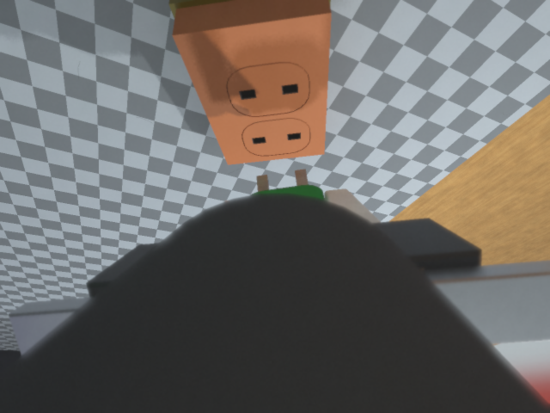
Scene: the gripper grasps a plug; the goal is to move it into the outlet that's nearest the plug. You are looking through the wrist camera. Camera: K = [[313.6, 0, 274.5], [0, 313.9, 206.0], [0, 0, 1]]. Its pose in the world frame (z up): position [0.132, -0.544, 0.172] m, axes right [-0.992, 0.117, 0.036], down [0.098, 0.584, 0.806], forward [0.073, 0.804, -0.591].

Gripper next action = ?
Tilt the plug's back end 3° to the left, pivoting on its leading end. Move the plug 1 mm to the left and 3 mm further from the camera. Then guide it straight in.
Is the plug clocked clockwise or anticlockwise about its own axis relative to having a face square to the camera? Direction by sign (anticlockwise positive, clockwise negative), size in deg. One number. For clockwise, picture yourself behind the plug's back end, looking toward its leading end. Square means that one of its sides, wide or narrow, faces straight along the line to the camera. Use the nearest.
1
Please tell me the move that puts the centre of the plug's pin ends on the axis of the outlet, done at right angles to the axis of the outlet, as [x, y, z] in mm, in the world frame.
[1.4, 2.9, -0.5]
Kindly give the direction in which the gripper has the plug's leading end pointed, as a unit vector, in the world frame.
[0.04, -0.18, -0.98]
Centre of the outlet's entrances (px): [276, 138]
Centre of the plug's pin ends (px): [281, 173]
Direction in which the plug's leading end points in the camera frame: [-0.10, -0.89, 0.43]
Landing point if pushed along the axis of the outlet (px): [278, 135]
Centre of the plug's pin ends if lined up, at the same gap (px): [279, 176]
